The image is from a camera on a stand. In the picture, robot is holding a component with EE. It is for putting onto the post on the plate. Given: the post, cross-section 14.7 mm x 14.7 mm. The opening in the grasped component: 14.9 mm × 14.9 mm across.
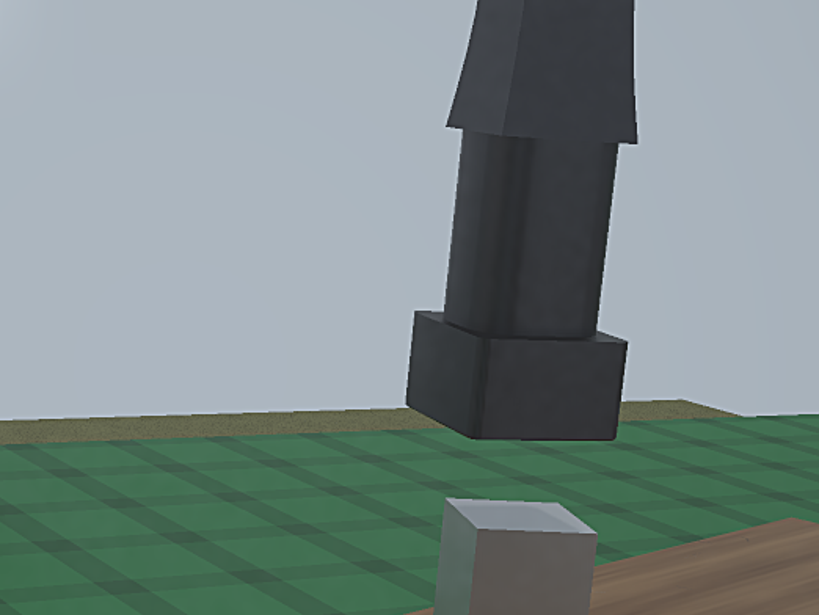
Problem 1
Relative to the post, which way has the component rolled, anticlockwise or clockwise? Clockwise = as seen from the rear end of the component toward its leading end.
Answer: anticlockwise
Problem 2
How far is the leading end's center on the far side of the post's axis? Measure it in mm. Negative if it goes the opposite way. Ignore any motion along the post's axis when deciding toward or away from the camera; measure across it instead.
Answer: 6.1
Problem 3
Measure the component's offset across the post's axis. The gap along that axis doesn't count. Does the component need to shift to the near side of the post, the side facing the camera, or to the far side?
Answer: near
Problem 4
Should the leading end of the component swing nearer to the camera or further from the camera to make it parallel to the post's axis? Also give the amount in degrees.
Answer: nearer, 1°
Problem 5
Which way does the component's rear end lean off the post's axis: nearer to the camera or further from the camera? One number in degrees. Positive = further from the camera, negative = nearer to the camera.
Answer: -1
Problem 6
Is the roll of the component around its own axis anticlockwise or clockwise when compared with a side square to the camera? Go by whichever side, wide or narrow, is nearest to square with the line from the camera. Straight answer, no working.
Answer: anticlockwise
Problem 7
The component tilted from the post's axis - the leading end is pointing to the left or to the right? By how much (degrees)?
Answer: 0°
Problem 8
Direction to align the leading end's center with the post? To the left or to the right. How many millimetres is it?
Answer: right, 2.6 mm
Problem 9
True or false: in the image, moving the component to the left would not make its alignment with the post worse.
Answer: False
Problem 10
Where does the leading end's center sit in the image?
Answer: x=507, y=422
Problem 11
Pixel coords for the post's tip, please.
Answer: x=519, y=515
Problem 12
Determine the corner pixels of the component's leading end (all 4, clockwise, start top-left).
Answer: x=401, y=404, x=540, y=406, x=620, y=441, x=470, y=440
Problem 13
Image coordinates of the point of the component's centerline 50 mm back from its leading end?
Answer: x=553, y=14
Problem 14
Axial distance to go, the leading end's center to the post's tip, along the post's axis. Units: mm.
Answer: 10.2 mm
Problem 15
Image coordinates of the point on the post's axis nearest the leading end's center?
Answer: x=528, y=433
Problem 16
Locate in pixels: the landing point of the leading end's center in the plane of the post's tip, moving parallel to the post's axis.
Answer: x=499, y=501
